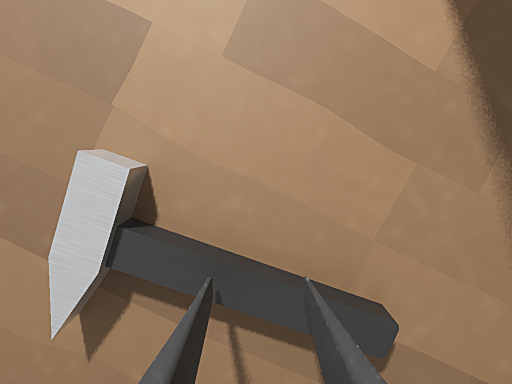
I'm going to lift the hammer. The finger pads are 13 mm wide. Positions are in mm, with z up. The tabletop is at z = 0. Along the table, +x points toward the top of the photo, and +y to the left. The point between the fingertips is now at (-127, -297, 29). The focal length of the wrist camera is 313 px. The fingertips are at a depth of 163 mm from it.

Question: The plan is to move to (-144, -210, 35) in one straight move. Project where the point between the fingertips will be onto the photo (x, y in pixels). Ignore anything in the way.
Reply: (85, 325)

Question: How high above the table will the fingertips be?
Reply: 35 mm

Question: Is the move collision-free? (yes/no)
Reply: yes

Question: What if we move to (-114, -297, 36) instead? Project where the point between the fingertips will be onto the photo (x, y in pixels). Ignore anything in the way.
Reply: (258, 269)

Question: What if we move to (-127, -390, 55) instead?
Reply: (468, 314)
